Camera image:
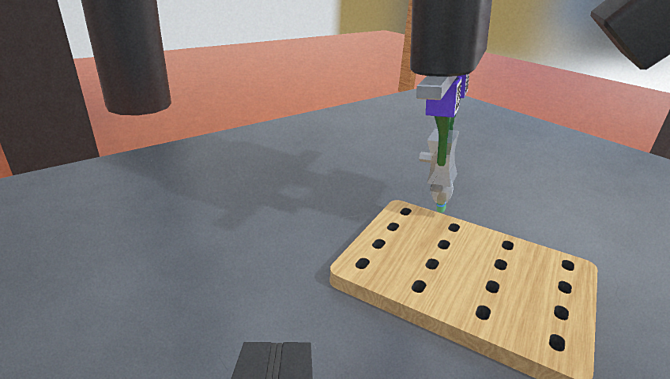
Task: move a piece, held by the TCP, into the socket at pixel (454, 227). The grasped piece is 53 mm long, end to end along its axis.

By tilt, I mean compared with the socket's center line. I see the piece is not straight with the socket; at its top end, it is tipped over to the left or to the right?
It is tipped to the left.

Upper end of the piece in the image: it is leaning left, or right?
left

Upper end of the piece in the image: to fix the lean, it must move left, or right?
right

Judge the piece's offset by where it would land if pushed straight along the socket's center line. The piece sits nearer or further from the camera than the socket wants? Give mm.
Further, 9 mm.

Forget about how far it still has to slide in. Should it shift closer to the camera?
Yes

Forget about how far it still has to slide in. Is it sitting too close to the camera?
No

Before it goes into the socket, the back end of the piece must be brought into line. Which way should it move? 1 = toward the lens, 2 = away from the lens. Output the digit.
2

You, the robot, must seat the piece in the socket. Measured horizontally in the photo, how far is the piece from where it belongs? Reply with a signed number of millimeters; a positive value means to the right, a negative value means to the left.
-10 mm
